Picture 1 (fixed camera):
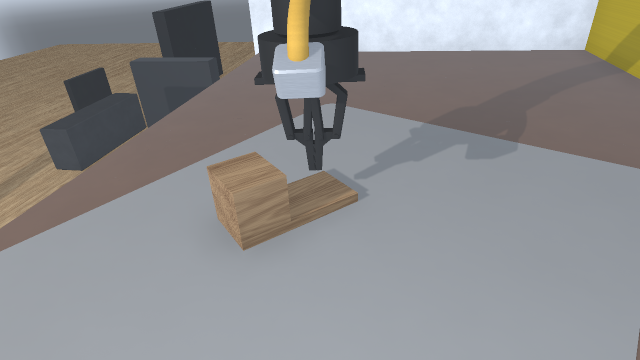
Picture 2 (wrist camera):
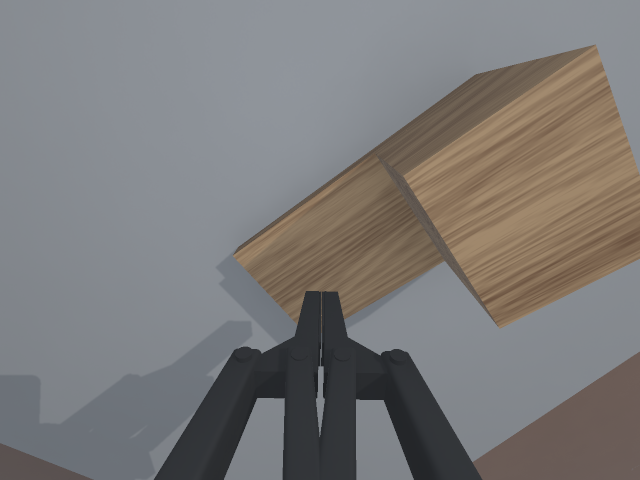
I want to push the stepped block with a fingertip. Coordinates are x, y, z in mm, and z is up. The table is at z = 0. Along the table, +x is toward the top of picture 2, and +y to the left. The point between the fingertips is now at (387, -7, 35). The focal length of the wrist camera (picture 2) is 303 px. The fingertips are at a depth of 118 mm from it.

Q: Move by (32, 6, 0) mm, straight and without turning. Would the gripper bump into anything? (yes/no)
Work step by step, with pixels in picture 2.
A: Path of the gripper's tip: (321, 302) to (305, 224)
Height above the table: 35 mm to 35 mm
Nothing is in the way.
Answer: no
